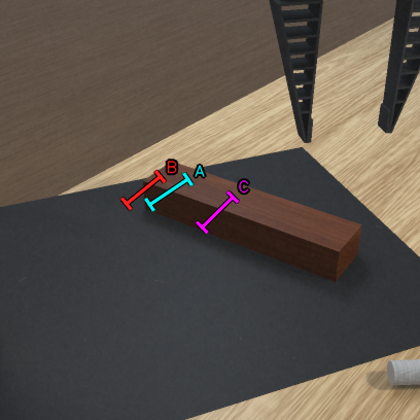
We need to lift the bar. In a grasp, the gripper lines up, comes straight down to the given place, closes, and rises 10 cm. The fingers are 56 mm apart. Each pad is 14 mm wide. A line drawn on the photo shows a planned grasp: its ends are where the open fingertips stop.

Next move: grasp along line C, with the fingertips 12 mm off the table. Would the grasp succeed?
Yes
